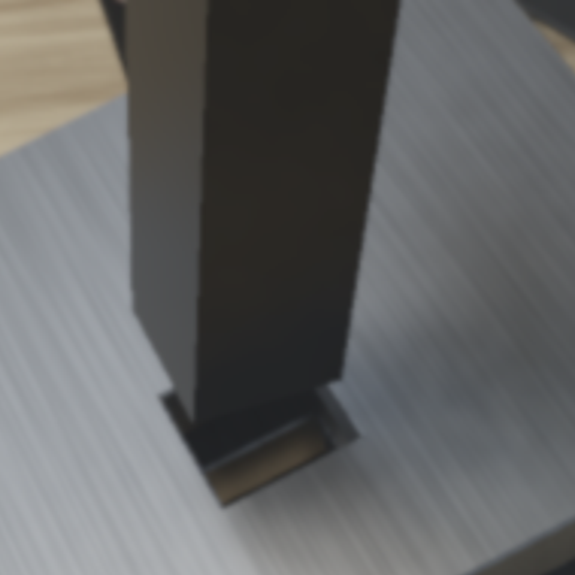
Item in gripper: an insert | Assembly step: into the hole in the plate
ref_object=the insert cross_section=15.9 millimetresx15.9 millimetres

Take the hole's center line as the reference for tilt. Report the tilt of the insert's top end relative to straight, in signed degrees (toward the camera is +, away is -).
-2°
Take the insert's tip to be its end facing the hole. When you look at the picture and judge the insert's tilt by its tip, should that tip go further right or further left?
The tip should go further right.
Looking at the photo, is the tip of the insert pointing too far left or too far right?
It's pointing too far left.
